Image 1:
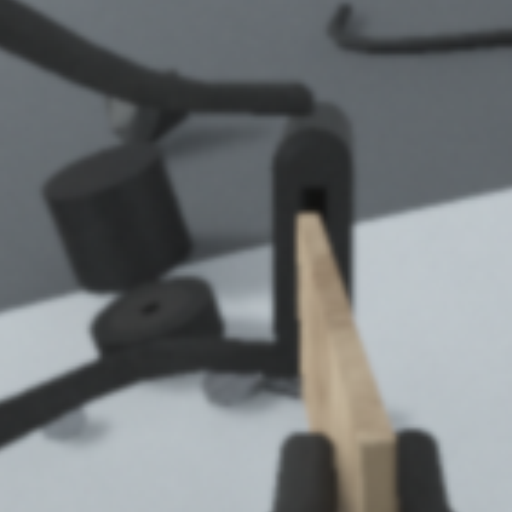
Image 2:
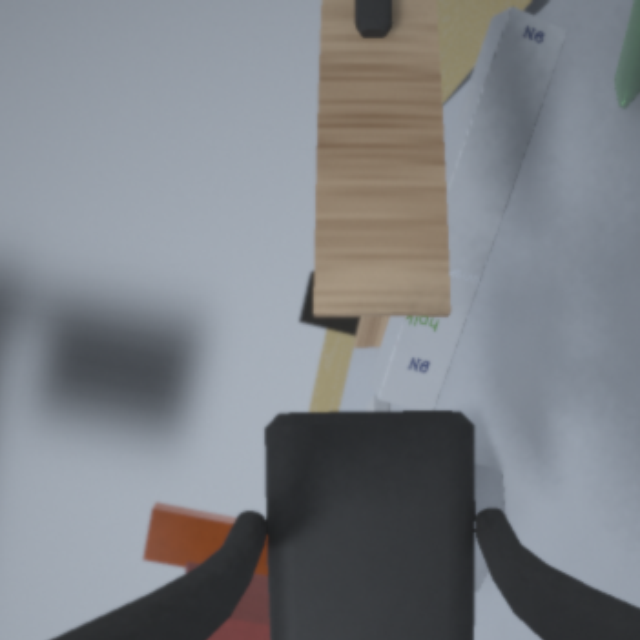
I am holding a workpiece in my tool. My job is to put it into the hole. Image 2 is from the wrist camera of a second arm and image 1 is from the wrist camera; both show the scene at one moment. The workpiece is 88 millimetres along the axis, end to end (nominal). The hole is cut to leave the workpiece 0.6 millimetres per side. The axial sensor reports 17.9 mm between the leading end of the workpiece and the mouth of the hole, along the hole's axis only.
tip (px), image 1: [309, 305]
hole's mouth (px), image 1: [313, 275]
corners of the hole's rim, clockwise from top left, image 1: [299, 187], [326, 187], [326, 360], [300, 360]
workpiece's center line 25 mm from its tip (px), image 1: [322, 358]
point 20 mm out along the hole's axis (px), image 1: [309, 308]
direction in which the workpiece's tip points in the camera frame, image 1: [-0.10, -0.36, 0.93]
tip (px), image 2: [382, 314]
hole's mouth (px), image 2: [382, 412]
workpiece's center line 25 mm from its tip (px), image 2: [381, 192]
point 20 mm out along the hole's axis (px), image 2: [381, 303]
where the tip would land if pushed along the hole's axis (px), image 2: [383, 412]
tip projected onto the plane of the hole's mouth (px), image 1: [313, 276]

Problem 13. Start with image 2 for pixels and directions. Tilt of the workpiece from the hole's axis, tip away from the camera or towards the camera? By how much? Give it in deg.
5 degrees towards
